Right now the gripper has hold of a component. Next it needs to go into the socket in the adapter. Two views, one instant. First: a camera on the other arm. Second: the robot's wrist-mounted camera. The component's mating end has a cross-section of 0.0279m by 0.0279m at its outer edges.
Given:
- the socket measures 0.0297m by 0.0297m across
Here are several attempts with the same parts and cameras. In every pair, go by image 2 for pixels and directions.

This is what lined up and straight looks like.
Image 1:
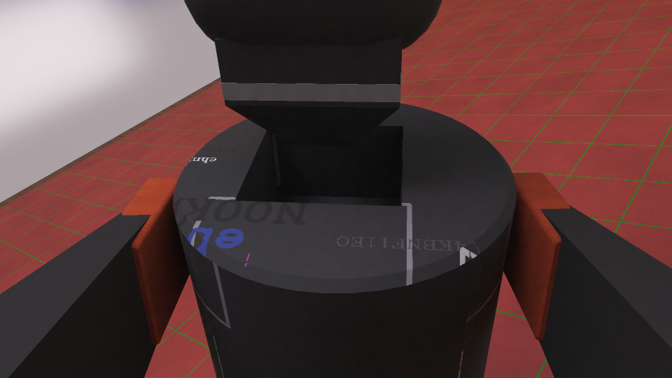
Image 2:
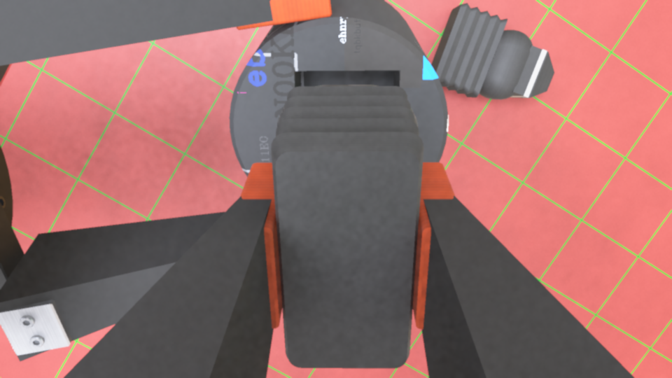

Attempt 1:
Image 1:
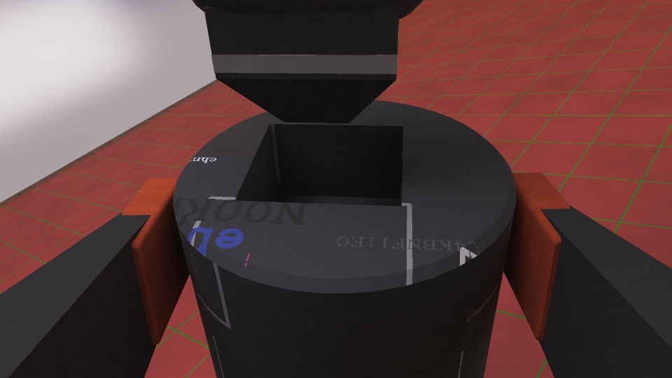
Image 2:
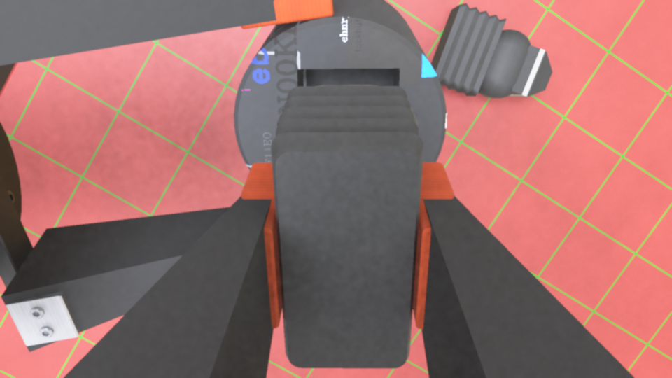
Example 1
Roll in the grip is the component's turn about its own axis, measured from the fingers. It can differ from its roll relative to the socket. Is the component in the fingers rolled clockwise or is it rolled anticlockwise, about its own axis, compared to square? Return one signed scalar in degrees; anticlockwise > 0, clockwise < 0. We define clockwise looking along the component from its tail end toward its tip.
0
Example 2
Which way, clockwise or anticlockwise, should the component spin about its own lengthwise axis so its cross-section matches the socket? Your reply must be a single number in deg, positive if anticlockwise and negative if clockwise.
0

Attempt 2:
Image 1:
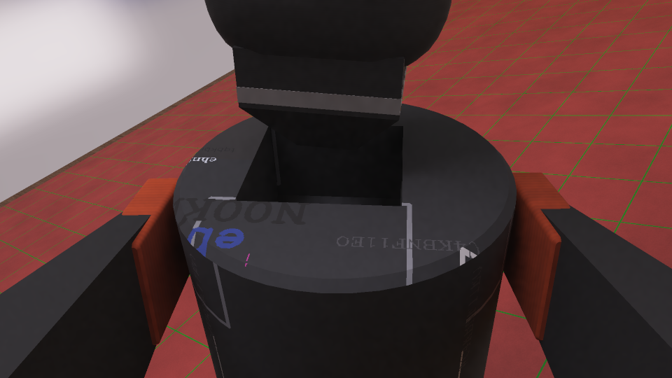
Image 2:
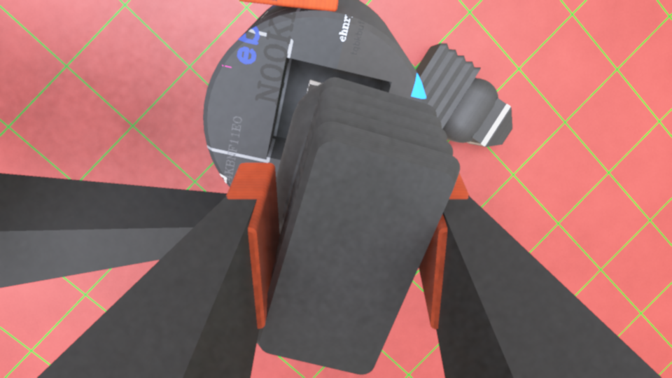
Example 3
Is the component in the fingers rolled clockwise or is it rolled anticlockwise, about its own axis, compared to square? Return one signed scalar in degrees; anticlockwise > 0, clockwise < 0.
-17
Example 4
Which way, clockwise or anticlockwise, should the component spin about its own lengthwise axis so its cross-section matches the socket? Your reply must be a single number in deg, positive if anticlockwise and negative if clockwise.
+3

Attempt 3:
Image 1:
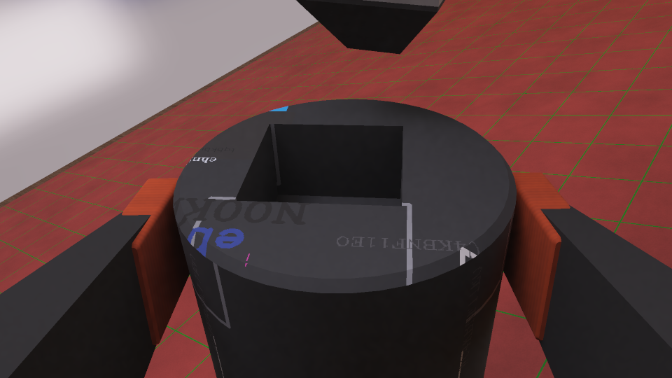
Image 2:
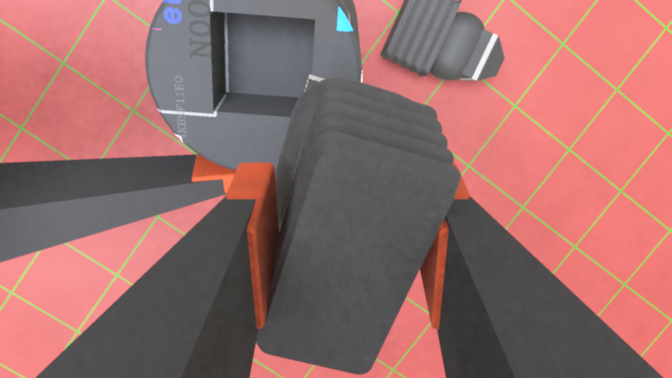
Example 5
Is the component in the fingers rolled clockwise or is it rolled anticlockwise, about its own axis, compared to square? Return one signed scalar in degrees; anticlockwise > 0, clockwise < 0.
-18
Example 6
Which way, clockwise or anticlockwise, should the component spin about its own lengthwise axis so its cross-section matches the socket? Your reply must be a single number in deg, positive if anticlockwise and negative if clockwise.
+13
